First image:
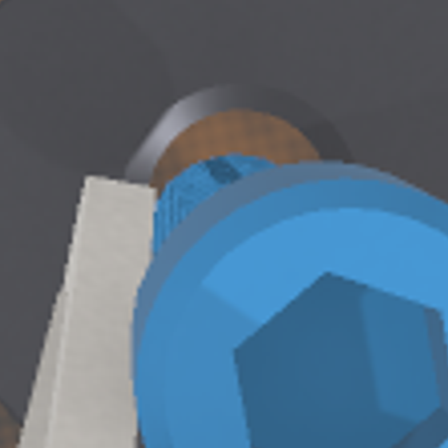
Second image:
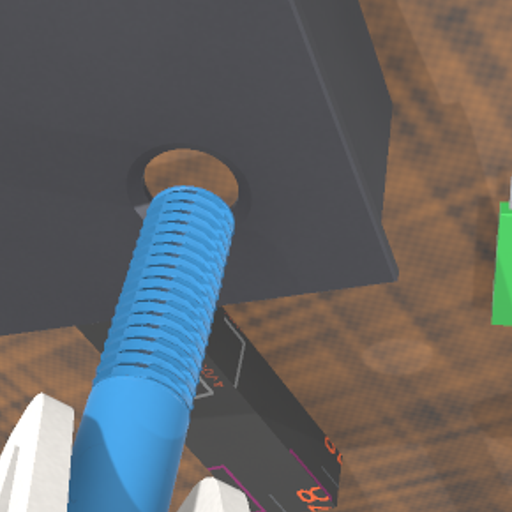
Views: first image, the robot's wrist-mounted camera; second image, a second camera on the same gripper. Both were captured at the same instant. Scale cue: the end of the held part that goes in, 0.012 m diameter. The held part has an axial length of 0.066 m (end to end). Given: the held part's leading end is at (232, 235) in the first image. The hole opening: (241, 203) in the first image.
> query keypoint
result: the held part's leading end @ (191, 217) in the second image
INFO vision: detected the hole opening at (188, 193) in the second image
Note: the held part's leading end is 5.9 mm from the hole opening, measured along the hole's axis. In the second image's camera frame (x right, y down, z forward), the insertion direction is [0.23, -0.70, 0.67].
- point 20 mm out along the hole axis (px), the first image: (267, 235)
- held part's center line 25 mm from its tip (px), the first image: (264, 278)
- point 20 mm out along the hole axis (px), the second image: (158, 298)
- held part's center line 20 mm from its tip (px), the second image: (160, 330)
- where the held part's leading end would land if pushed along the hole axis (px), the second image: (199, 188)
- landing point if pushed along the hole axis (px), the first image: (226, 226)
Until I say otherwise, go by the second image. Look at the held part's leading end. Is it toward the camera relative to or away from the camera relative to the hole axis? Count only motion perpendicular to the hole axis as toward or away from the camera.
toward
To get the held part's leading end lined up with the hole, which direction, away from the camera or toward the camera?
away
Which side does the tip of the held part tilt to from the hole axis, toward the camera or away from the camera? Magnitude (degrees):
toward, 1°
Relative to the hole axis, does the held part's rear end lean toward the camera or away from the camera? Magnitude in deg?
away, 1°
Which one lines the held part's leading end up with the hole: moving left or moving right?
left
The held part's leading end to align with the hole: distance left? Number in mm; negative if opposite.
1.3
